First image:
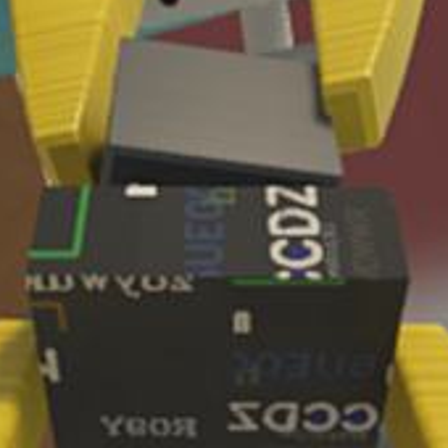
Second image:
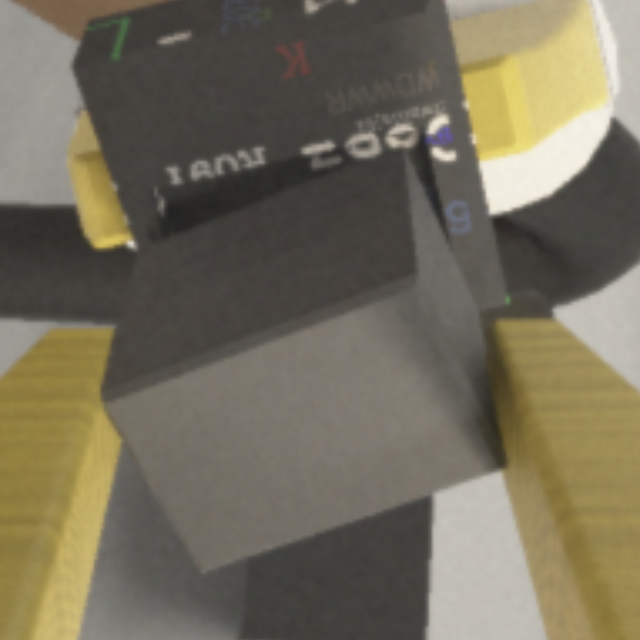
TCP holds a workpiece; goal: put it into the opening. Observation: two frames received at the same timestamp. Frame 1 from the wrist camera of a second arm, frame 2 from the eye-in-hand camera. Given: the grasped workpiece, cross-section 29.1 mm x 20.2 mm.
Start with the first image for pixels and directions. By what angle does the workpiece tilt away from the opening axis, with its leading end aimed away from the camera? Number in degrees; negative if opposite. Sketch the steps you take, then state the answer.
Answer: Leading end at [212, 227]
20 mm back along its center line: [209, 137]
If it were straight, that would be at [213, 129]
The difference has a component of 7.6 px farther from the camera
At about 5.51 px/mm, that's 7.6 / 5.51 = 1.4 mm
Its back end leans asin(1.4 / 20) = 4° that way, so its leading end points closer to the camera
Answer: -4
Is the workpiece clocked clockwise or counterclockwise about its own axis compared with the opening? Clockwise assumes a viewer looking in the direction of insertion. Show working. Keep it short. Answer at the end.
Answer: Across its leading end, its midline runs from [104, 213] to [317, 241]
Matched to the opening, that would run from [104, 228] to [321, 226]
So it's rolled about 10° counterclockwise
Answer: Counterclockwise
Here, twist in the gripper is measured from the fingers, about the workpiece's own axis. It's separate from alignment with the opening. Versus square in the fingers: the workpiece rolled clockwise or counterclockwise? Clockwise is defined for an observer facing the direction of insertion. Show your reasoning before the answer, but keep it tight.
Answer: Across its leading end, its midline runs from [104, 213] to [317, 241]
Square in the fingers, that would run from [108, 247] to [319, 207]
So it's rolled about 23° counterclockwise
Answer: Counterclockwise
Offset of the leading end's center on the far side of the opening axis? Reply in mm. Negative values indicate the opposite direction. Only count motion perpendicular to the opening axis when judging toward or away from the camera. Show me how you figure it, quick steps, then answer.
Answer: Leading end at [212, 227], opening at [212, 264]
Gap along the axis ≈ 6.3 mm
Pushed straight in, it lands at [212, 263]
Its miss has a component of 1.1 px closer to the camera
Scale that way ≈ 5.72 px/mm
Offset = 1.1 / 5.72 = 0.2 mm
Answer: -0.2
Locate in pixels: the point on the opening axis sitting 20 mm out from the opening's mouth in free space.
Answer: [213, 159]
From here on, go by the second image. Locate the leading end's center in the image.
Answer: [309, 275]
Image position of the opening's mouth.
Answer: [308, 243]
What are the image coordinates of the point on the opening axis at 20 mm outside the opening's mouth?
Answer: [312, 351]
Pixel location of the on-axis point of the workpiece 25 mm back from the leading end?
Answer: [303, 415]
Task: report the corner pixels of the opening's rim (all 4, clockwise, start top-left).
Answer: [147, 190], [423, 126], [462, 293], [202, 349]
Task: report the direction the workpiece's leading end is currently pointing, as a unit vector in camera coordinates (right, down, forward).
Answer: [0.04, -0.39, 0.92]
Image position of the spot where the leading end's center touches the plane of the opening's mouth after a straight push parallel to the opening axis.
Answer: [308, 244]
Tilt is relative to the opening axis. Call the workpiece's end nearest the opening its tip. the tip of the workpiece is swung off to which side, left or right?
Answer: right
